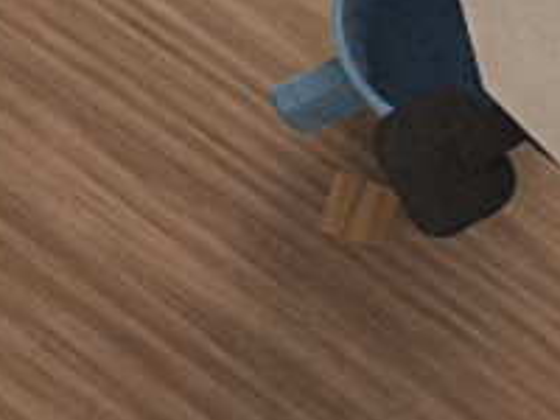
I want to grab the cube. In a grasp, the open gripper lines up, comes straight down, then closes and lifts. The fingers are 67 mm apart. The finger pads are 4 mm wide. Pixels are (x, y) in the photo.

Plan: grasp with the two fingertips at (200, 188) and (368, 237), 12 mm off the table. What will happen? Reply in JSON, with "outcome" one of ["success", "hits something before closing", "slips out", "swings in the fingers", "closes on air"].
{"outcome": "hits something before closing"}
